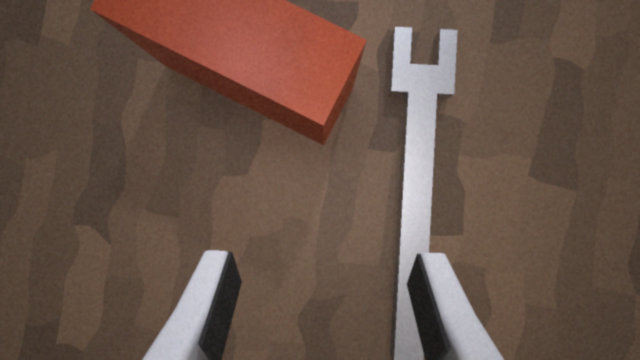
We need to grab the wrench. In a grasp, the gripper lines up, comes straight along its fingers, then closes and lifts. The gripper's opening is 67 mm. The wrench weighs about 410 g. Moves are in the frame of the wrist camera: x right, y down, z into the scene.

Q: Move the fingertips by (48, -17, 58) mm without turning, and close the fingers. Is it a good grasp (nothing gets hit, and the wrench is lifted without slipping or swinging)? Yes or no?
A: No
